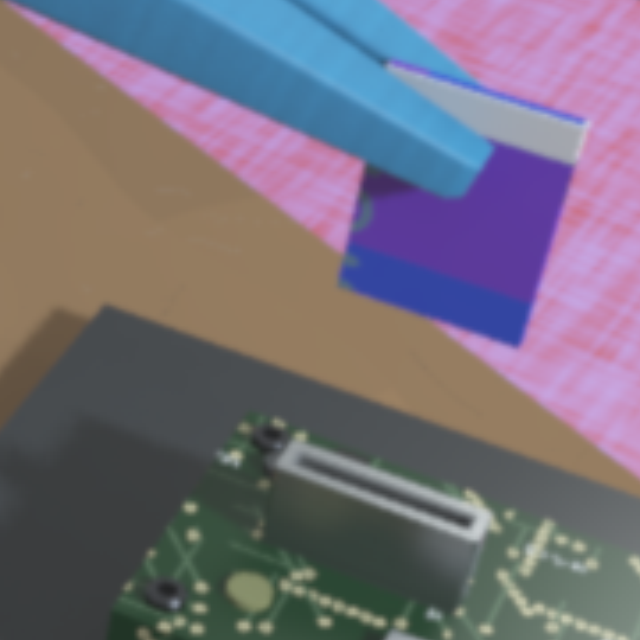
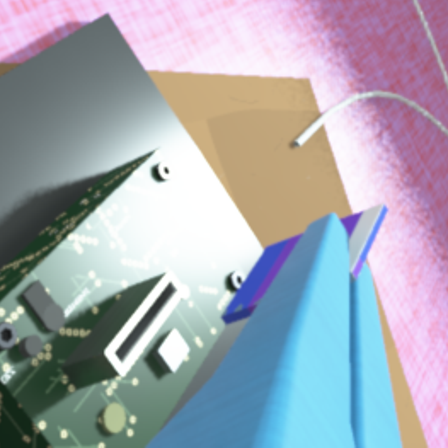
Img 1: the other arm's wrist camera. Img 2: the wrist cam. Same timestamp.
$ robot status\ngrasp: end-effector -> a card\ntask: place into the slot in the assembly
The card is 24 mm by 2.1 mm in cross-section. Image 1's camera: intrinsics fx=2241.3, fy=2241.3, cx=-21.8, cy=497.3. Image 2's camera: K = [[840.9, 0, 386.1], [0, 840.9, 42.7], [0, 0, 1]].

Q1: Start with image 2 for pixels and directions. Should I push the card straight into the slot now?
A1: Yes. It's lined up and straight, so slide it straight in.
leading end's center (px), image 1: (428, 314)
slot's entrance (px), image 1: (383, 489)
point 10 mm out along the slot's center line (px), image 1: (398, 431)
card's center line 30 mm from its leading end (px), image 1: (483, 106)
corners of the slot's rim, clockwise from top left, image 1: (301, 452), (473, 516), (467, 527), (294, 462)
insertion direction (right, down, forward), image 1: [-0.08, 0.75, 0.66]
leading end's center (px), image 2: (246, 283)
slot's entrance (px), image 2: (147, 319)
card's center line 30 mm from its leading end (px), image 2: (363, 241)
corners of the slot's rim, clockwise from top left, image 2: (170, 281), (176, 290), (122, 362), (115, 352)
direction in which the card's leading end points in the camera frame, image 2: [-0.84, 0.39, 0.39]
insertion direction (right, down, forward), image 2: [-0.84, 0.39, 0.39]
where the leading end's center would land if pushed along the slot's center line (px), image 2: (147, 319)
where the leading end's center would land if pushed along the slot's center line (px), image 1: (383, 488)
